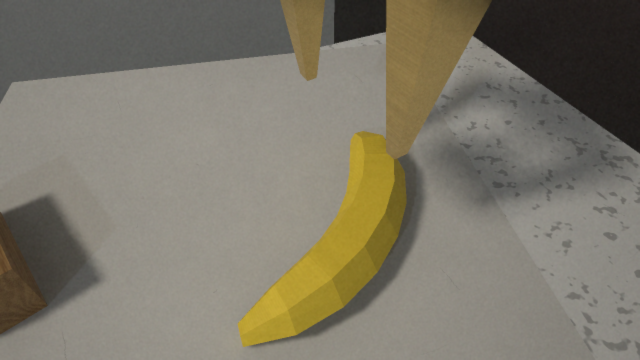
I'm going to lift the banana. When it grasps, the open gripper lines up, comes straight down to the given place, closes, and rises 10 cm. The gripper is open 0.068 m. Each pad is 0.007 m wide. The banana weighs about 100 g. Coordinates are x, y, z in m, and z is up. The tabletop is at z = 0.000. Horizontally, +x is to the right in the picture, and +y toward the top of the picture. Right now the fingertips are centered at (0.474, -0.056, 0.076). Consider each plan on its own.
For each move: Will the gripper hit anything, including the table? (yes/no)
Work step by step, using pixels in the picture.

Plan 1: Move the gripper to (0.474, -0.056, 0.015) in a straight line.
Path of the gripper's tip: (347, 111) to (344, 194)
Height above the table: 0.076 m to 0.015 m
After 0.045 m, a finger hits the banana at (384, 212).
Answer: yes

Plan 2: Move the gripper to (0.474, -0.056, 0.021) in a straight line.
Path of the gripper's tip: (347, 111) to (344, 187)
Height above the table: 0.076 m to 0.021 m
After 0.044 m, a finger hits the banana at (384, 212).
Answer: yes
